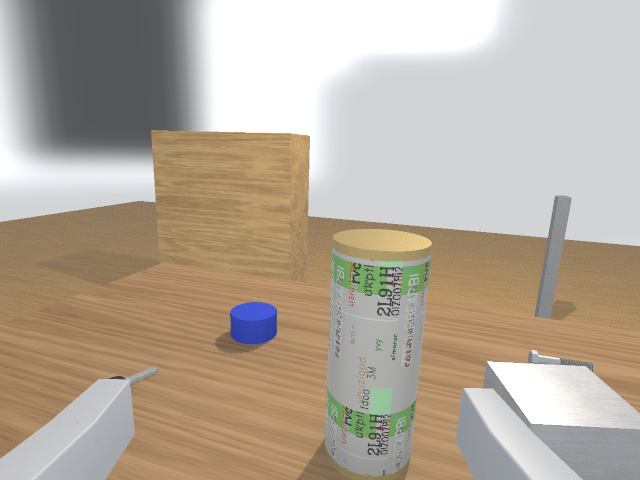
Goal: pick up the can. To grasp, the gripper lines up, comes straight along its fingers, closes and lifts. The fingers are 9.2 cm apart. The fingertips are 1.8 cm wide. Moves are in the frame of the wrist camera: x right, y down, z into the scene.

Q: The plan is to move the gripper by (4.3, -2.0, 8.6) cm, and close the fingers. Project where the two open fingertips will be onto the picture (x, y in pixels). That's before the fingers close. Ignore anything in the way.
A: (299, 293) and (481, 298)

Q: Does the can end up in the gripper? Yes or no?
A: No

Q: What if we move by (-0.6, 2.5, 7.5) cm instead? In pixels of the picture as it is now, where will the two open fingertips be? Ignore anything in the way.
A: (197, 392) and (390, 397)

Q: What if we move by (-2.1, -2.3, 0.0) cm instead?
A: (56, 326) and (383, 334)
